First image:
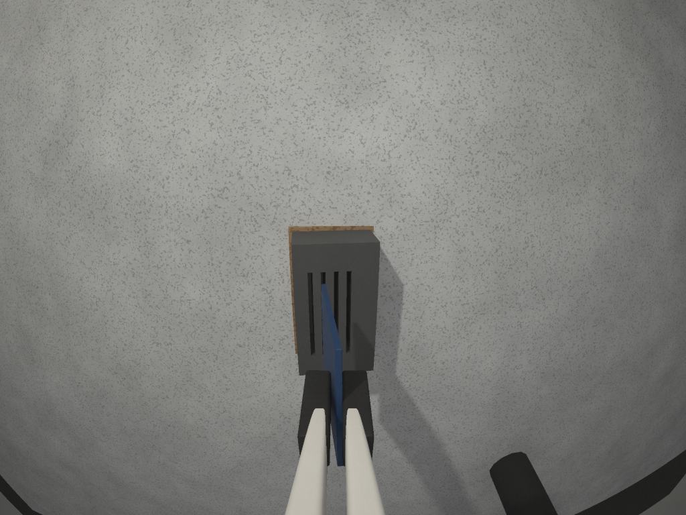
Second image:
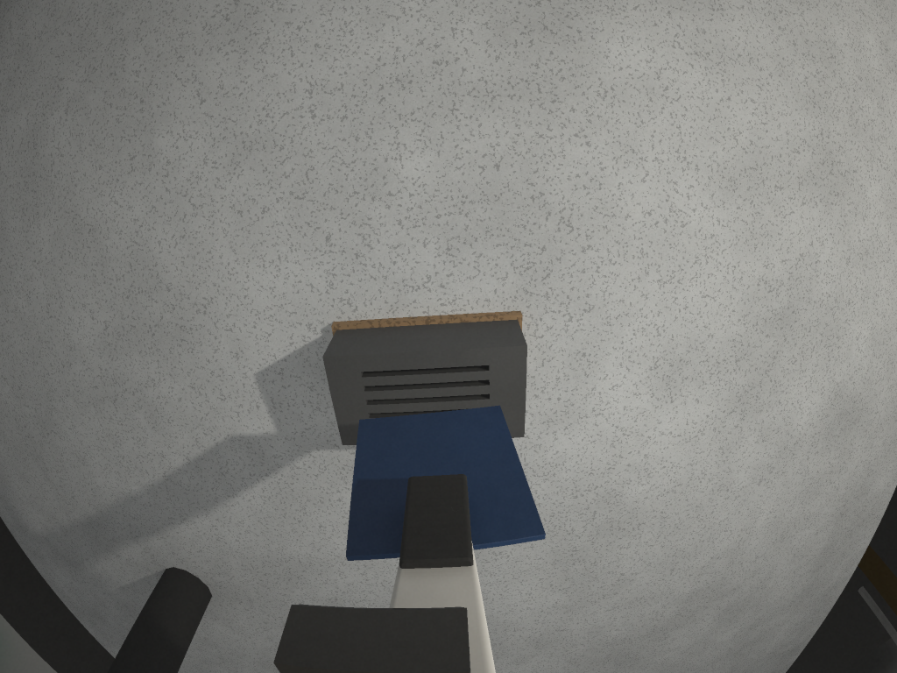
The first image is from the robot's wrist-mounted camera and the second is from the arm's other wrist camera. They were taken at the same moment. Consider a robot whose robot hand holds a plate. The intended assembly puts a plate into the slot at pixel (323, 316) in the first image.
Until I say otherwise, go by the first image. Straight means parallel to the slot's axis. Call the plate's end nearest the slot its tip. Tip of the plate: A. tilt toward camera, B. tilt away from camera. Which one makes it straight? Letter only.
A

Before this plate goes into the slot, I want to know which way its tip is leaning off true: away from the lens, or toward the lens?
Away from the lens

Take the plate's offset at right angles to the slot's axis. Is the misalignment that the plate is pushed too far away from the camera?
No

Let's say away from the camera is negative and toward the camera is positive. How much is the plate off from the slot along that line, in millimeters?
+2.5 mm

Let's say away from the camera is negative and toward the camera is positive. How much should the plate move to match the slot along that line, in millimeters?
-2.5 mm

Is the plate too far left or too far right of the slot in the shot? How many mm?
Left, 1.0 mm

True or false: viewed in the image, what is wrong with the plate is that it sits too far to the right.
False

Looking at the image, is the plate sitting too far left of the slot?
Yes
